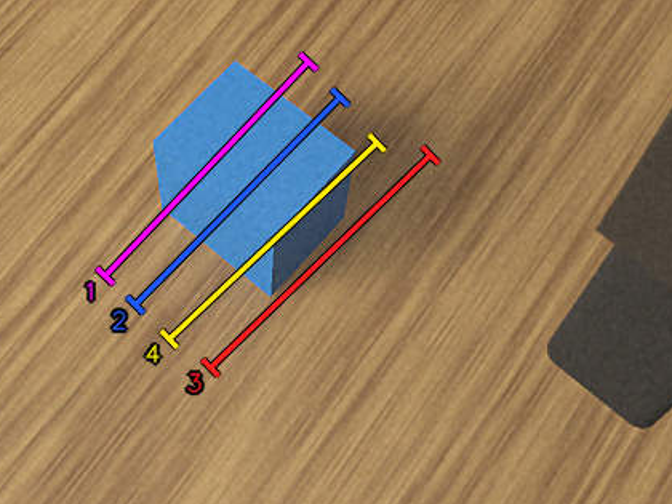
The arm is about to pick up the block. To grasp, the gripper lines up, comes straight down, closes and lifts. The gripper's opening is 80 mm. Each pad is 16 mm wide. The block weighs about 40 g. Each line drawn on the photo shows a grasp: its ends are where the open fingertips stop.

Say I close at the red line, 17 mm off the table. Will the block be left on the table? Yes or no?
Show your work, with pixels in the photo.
Open fingertips: (210, 367) and (430, 155)
Way in: clear.
The fingers overlap it by 22 mm from their tips.
They only catch its edge, so the first finger pushes it aside.
Answer: Yes
